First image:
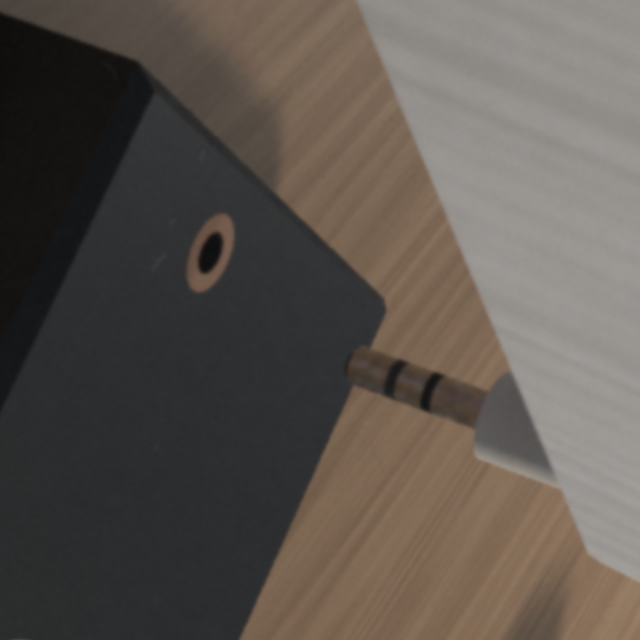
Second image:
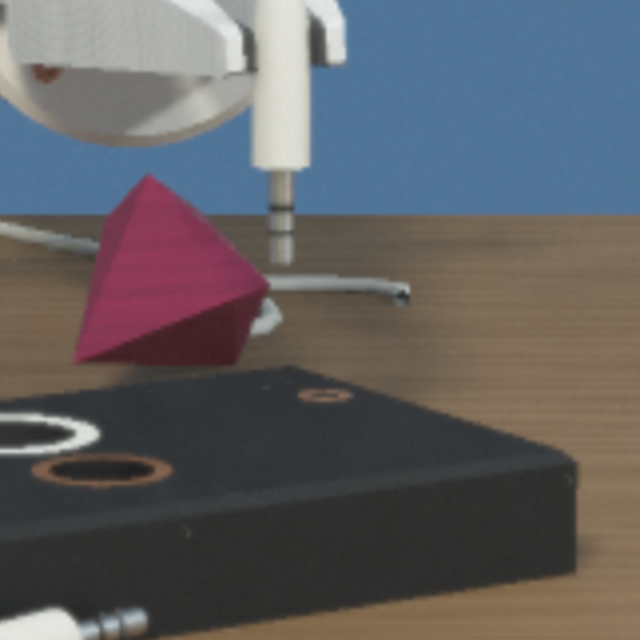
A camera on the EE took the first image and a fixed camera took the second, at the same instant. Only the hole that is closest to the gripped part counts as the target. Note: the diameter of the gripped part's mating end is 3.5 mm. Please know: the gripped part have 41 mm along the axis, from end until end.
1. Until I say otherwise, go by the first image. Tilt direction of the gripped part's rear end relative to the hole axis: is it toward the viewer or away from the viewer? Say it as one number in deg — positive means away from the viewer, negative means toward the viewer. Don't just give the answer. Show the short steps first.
Tip at [351, 363]
10 mm back along its center line: [453, 400]
If it were straight, that would be at [454, 403]
The difference has a component of 1.3 px toward the viewer
At about 3.74 px/mm, that's 1.3 / 3.74 = 0.3 mm
Its rear end leans asin(0.3 / 10) = 2° that way, so its tip points away from the viewer
Answer: -2
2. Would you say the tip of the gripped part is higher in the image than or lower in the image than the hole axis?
lower
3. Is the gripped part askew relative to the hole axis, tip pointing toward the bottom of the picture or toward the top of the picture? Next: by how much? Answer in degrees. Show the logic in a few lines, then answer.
Tip at [351, 363]
10 mm back along its center line: [453, 400]
If it were straight, that would be at [454, 403]
The difference has a component of 2.5 px toward the top of the picture
At about 11.72 px/mm, that's 2.5 / 11.72 = 0.2 mm
Its rear end leans asin(0.2 / 10) = 1° that way, so its tip points toward the bottom of the picture
Answer: 1 degree down
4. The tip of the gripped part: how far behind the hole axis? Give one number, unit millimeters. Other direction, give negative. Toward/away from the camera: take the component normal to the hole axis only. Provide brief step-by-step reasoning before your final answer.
The first image: tip at [351, 363], hole at [210, 252]
The second image: tip at [281, 265], hole at [324, 395]
Let g be the gap along the axis, d the offset away from the first image's camera, and s the offset downward in the first image
s ≈ 4.7 mm
In the first image it looks 14.5 mm out along the axis: 0.89 g + 0.46 d - 0.01 s = 14.5
In the second image it looks 17.9 mm out along the axis: 0.98 g - 0.15 d - 0.13 s = 17.9
Solving: g = 18.3 mm, d = -3.8 mm
Answer: -3.8
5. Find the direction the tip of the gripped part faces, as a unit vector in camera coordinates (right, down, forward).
[-0.91, -0.32, 0.26]
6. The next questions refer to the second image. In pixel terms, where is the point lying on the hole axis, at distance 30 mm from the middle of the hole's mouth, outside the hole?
[325, 183]
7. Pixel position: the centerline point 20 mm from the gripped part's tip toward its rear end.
[280, 122]
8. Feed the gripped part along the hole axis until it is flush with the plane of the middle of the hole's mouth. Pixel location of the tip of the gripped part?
[280, 395]
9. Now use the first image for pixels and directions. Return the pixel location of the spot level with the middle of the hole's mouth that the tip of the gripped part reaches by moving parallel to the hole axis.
[172, 293]
